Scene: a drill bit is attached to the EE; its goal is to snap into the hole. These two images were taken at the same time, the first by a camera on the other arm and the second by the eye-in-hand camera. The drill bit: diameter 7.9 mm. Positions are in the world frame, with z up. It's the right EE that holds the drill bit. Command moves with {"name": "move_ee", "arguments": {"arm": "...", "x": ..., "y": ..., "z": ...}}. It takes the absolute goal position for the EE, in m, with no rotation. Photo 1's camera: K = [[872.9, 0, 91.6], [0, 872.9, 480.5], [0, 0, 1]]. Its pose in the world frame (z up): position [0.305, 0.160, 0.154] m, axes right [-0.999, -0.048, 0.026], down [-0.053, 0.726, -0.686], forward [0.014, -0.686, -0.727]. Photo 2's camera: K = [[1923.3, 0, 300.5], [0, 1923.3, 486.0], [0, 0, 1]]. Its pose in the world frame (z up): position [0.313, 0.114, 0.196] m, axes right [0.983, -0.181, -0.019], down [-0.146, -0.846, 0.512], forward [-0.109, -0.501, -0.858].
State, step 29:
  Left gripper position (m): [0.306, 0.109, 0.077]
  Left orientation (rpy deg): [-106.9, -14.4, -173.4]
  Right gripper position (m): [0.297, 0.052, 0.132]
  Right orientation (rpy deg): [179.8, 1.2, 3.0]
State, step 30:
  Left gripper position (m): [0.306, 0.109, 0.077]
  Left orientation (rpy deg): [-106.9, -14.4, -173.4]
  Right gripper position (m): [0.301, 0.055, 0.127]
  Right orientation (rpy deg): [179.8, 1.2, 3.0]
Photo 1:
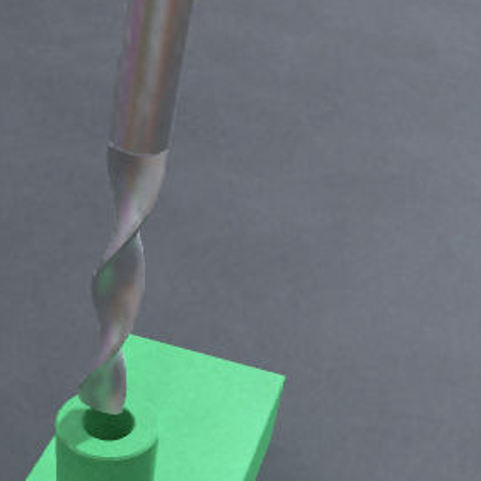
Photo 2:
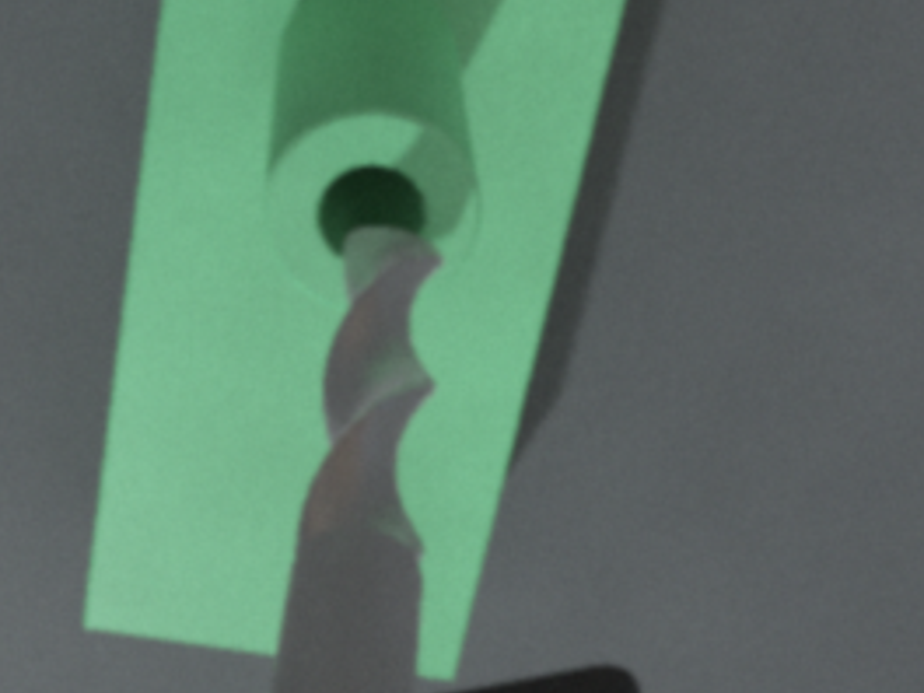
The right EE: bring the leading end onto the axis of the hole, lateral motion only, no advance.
{"name": "move_ee", "arguments": {"arm": "right", "x": 0.300, "y": 0.058, "z": 0.127}}
